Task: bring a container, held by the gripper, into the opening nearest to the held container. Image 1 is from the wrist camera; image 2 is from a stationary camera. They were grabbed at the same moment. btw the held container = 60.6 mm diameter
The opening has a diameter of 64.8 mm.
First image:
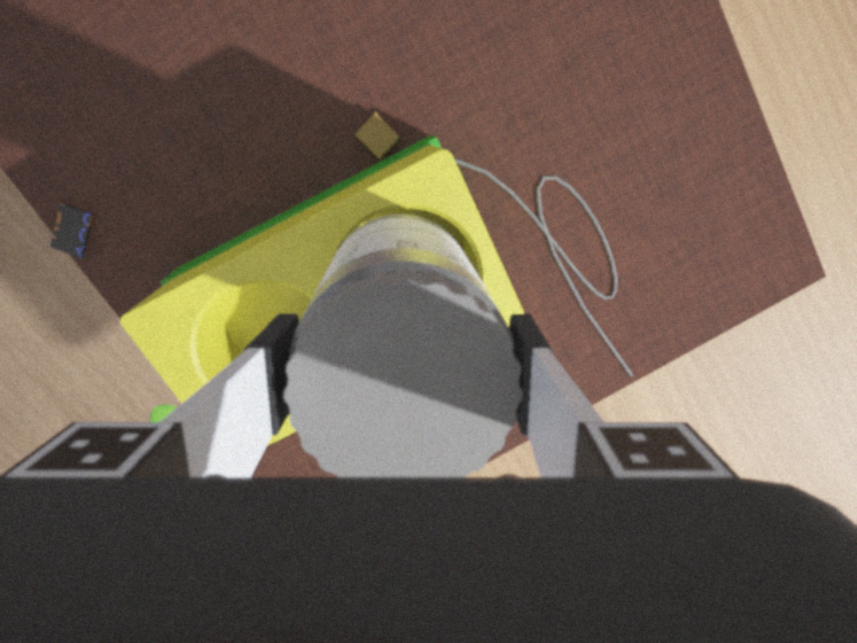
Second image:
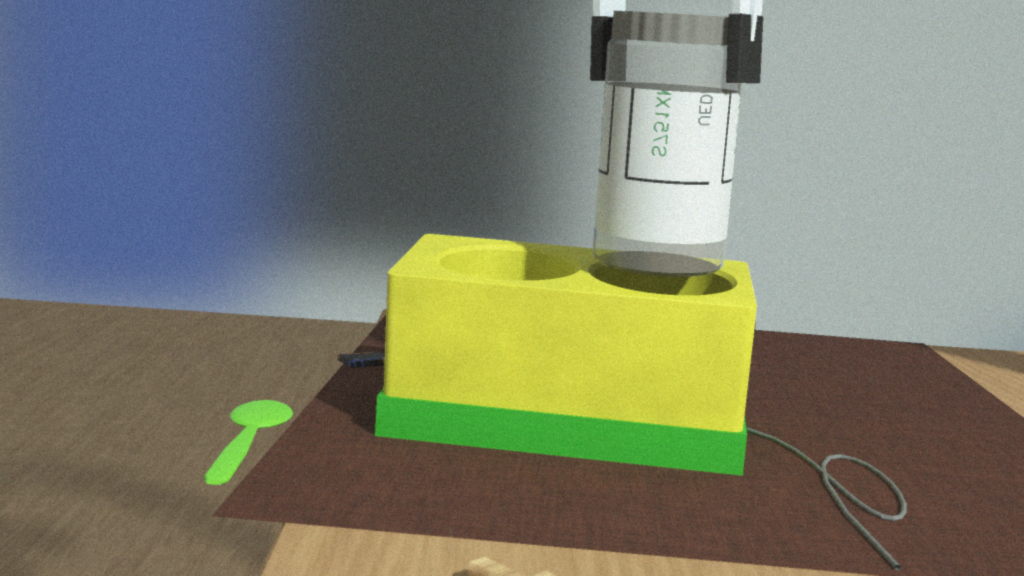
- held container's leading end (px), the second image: (657, 263)
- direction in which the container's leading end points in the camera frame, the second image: [-0.06, 0.97, 0.22]
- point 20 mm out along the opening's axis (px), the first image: (410, 294)
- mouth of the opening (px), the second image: (662, 275)
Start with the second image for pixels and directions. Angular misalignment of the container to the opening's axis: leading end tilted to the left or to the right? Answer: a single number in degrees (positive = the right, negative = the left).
0
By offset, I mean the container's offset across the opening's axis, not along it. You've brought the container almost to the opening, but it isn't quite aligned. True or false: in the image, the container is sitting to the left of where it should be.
True
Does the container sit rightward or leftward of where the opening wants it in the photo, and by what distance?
Leftward, 2.9 mm
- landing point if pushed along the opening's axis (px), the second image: (656, 273)
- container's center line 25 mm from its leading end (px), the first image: (401, 298)
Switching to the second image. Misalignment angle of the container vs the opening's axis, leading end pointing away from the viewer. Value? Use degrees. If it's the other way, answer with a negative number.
-2
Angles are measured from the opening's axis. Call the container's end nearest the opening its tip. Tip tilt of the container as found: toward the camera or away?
As found, the tip is tilted 2° toward the camera.
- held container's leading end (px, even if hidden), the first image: (400, 283)
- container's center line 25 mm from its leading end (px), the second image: (661, 209)
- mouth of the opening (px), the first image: (408, 281)
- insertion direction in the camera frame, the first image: [-0.09, -0.34, 0.93]
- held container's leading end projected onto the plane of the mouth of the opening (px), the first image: (400, 280)
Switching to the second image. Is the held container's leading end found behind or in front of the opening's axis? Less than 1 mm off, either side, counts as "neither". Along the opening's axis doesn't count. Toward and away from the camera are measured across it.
behind
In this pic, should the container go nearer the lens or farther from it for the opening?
Nearer
